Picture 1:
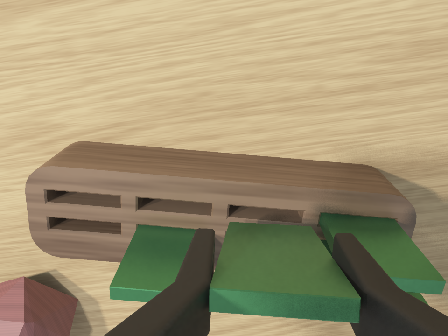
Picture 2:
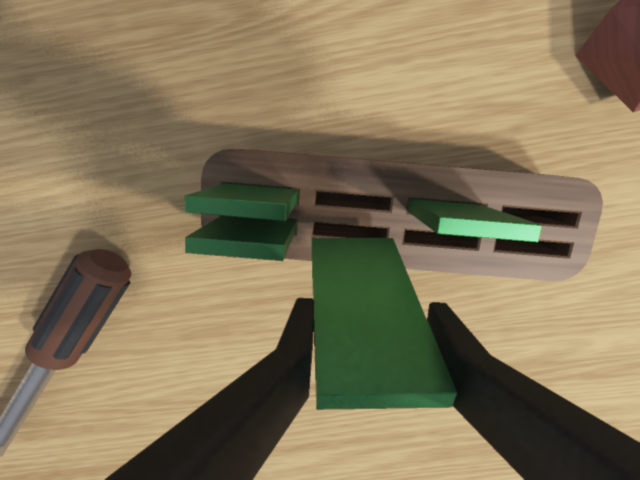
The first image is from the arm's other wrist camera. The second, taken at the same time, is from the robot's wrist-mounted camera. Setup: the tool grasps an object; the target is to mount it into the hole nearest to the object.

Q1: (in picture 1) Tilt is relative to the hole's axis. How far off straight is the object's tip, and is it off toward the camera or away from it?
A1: 17°, away from the camera
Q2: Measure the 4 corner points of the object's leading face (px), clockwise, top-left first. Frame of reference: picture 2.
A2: [311, 237], [393, 237], [391, 249], [311, 249]
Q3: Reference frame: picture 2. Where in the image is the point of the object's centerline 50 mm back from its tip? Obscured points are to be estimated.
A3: [382, 383]
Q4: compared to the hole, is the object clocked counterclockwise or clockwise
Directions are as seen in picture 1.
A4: counterclockwise
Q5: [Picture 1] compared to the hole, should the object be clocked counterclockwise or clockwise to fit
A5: clockwise
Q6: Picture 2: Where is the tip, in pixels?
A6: [352, 243]
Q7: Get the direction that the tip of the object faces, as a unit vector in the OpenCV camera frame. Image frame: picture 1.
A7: [0.09, -0.06, 0.99]
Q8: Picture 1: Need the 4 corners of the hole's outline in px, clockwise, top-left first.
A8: [229, 205], [304, 212], [301, 224], [228, 217]
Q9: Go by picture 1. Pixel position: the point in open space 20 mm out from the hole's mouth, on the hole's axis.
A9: [271, 247]
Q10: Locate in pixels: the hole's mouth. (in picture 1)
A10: [265, 215]
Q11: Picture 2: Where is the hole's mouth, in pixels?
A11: [349, 231]
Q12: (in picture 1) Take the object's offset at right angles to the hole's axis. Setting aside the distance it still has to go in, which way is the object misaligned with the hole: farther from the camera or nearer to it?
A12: Nearer
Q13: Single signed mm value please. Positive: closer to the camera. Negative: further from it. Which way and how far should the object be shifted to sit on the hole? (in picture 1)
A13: -1.0
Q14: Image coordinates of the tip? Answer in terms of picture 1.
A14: [269, 230]
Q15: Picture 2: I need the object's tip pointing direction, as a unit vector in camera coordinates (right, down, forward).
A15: [-0.04, -0.51, 0.86]
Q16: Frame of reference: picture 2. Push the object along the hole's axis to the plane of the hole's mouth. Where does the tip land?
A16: [349, 234]
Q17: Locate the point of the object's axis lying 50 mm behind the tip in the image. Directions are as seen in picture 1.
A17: [281, 296]
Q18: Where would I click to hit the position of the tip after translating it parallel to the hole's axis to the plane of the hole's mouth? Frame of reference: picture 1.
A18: [266, 212]
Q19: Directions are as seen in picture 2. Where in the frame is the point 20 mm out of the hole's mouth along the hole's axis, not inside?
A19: [354, 247]
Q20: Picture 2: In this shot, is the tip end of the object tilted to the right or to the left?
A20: It's tilted to the left.
